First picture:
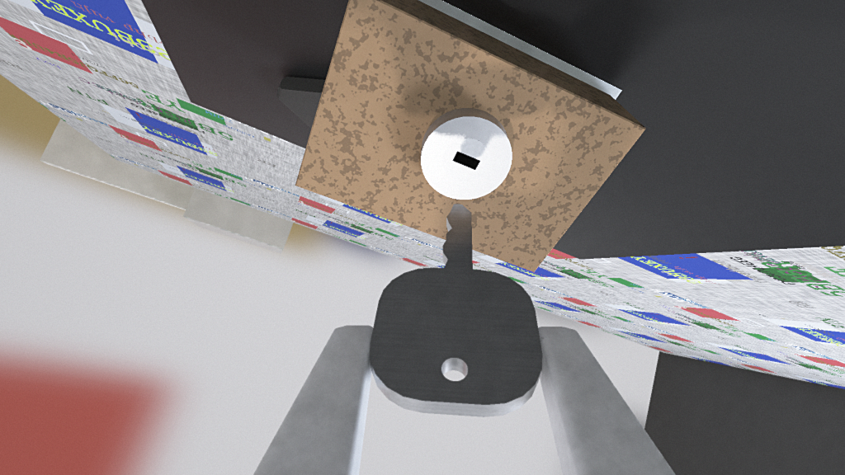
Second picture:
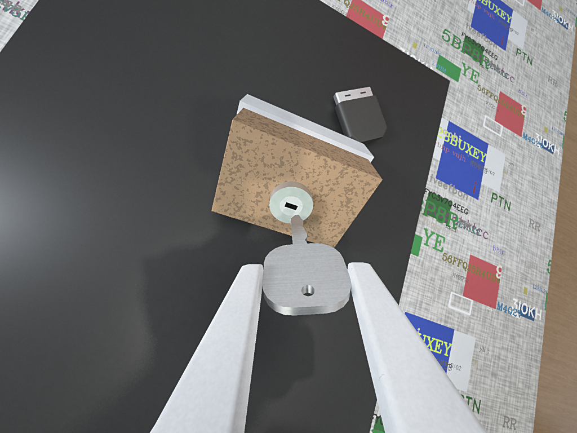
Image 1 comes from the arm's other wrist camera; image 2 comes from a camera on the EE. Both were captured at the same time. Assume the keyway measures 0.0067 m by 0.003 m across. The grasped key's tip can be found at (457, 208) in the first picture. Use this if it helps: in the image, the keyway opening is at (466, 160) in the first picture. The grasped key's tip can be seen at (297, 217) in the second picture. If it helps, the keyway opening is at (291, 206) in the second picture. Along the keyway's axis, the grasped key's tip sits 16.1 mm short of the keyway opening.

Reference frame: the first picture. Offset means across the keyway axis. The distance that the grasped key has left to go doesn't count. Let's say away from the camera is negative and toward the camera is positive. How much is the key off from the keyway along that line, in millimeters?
-3.9 mm

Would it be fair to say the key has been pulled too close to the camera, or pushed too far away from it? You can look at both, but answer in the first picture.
pushed

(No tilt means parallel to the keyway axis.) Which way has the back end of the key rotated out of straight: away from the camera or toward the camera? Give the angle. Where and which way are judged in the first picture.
Away from the camera, 4°

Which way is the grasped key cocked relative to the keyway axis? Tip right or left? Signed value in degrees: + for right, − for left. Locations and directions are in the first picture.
+4

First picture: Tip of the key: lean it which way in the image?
Left

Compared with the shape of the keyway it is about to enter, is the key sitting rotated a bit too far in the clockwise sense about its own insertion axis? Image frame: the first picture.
No
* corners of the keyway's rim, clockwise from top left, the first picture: (457, 150), (480, 160), (475, 170), (452, 160)
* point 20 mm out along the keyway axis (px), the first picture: (472, 201)
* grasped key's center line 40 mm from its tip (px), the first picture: (454, 356)
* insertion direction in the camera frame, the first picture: [0.01, -0.59, 0.81]
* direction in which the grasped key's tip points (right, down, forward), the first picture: [0.07, -0.64, 0.76]
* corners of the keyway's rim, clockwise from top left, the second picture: (286, 202), (298, 206), (295, 210), (284, 206)
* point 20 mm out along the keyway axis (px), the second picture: (290, 230)
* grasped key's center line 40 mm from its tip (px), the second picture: (306, 285)
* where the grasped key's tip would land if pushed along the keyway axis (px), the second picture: (296, 199)
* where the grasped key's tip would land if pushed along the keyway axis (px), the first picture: (454, 175)

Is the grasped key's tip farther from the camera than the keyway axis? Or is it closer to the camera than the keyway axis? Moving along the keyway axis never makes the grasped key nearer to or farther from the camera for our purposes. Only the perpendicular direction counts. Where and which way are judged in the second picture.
closer

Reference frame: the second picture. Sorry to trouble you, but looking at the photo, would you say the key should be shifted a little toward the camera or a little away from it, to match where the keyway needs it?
away
